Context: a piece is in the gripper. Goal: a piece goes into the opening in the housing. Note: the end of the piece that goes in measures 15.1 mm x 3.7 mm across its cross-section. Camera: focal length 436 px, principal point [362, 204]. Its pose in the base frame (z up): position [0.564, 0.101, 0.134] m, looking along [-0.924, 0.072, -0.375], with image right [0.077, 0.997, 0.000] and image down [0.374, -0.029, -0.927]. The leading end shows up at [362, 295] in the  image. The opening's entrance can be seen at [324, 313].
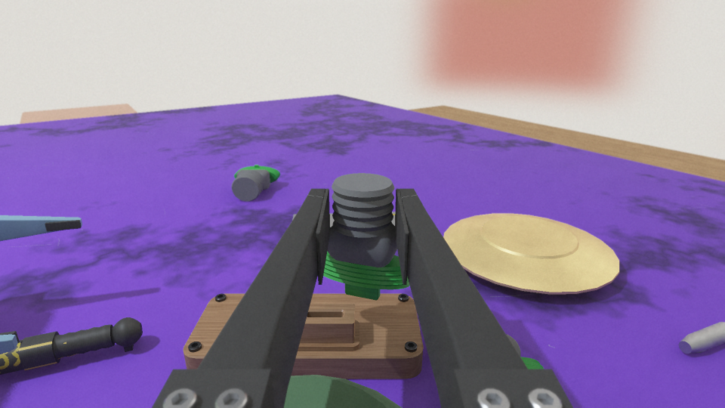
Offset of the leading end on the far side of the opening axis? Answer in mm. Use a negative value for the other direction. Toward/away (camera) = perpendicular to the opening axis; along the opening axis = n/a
3.3
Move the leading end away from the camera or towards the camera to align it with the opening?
towards
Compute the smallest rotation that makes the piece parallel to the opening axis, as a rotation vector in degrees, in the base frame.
[0, 0, 0]
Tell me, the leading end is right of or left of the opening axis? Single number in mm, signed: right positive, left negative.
16.2
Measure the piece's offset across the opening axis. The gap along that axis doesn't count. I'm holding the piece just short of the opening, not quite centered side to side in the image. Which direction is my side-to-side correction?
Leftward.
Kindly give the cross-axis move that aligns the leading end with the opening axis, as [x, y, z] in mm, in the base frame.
[2.9, -16.3, 0.0]
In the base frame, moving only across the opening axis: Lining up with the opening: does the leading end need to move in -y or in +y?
-y
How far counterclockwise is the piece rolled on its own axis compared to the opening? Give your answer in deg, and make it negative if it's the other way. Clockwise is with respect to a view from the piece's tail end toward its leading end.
-18
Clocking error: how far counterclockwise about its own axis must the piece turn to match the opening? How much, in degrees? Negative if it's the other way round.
18
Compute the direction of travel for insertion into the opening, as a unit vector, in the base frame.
[0.00, 0.00, -1.00]
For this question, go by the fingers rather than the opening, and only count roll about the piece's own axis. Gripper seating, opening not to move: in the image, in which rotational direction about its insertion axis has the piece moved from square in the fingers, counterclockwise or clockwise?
Clockwise
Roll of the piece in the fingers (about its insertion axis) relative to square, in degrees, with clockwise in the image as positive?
18°
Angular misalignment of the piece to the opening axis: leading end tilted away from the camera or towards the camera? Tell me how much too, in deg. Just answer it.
0°
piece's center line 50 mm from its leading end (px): [363, 185]
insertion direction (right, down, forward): [0.00, 0.93, 0.38]
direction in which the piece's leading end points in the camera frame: [0.00, 0.93, 0.38]
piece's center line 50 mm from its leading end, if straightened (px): [362, 185]
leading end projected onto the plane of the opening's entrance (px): [362, 307]
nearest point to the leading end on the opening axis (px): [324, 300]
